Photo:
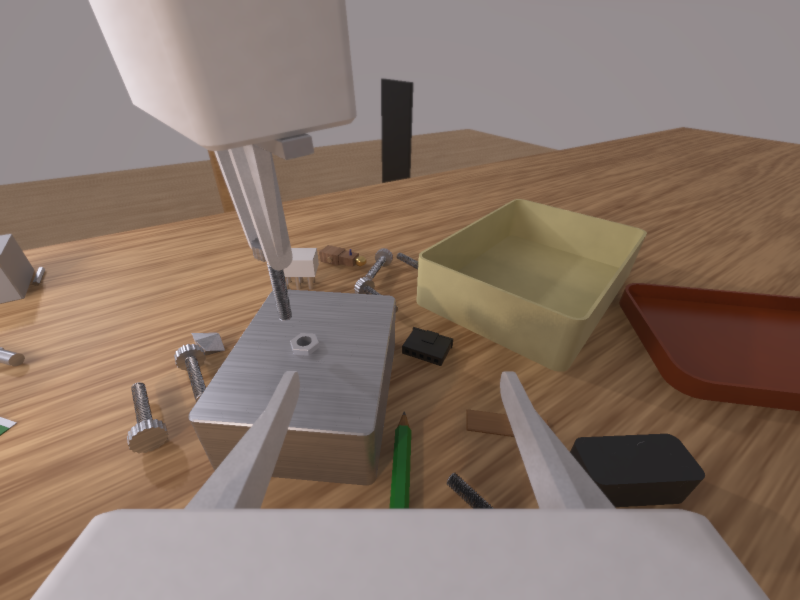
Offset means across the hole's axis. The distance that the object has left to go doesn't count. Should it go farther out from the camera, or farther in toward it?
Farther in toward the camera, 7.4 mm.

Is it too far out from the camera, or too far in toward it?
Too far out from the camera, 7.4 mm.

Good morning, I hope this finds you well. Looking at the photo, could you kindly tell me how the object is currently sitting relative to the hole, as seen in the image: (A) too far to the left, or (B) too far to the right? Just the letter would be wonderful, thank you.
A

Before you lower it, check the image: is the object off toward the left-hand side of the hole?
Yes

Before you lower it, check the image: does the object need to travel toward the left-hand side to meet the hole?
No
